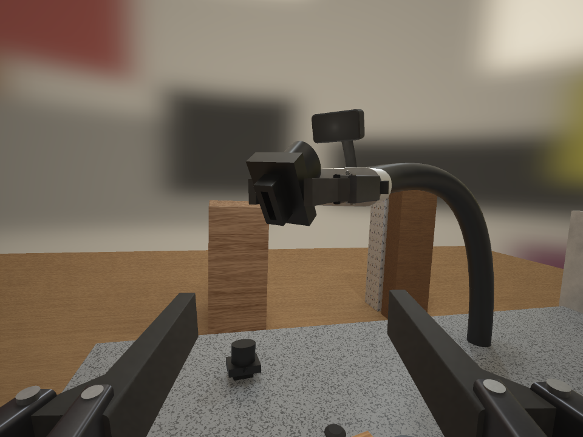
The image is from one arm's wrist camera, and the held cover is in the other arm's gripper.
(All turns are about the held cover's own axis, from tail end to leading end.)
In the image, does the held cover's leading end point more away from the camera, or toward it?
toward
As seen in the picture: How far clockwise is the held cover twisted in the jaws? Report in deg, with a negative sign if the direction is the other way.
1
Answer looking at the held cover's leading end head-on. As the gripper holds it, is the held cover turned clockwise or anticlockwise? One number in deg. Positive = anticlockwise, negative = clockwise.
-1
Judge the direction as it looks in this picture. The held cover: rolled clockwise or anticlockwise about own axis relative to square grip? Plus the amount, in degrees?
clockwise, 1°
